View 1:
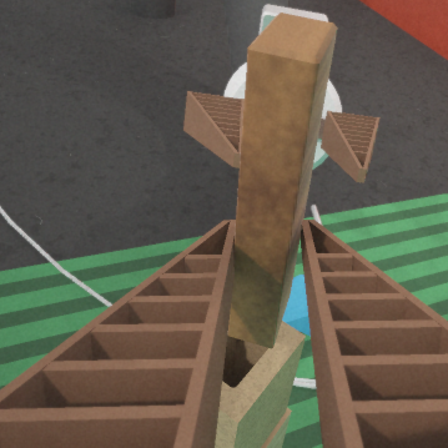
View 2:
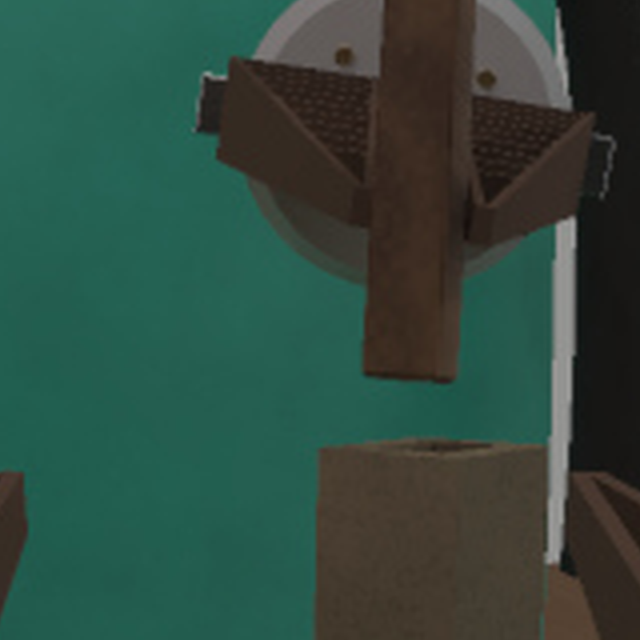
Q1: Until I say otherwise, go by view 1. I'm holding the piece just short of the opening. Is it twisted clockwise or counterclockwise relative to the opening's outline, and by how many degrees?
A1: Counterclockwise, 19 degrees.
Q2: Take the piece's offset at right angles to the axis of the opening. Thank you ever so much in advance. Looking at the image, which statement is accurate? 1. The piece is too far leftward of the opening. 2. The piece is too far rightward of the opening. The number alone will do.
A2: 2
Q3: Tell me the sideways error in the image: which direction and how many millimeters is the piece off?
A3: Right, 4.7 mm
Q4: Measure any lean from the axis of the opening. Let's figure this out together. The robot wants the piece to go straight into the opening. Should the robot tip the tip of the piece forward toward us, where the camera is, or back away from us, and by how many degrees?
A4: Forward toward us, 3 degrees.
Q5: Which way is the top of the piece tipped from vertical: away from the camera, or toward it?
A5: toward
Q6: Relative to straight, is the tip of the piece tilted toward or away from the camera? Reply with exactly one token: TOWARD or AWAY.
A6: AWAY
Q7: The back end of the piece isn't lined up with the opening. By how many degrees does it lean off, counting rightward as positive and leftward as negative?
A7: -2°
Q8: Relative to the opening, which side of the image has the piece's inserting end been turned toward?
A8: Right
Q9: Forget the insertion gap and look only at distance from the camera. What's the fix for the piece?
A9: Move it toward the camera.
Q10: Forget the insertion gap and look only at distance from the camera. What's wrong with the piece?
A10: Too far from the camera.
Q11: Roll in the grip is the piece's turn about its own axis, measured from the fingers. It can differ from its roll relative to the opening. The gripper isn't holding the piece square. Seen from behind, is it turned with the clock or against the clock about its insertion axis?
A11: It's turned with the clock.
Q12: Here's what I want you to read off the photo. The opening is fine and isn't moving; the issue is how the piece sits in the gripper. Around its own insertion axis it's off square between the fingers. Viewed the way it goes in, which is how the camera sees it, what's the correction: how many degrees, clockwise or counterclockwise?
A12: 16 degrees counterclockwise
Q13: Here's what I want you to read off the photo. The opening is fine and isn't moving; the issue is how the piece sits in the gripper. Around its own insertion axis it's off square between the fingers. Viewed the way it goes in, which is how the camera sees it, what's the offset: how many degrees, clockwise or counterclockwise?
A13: 16 degrees clockwise
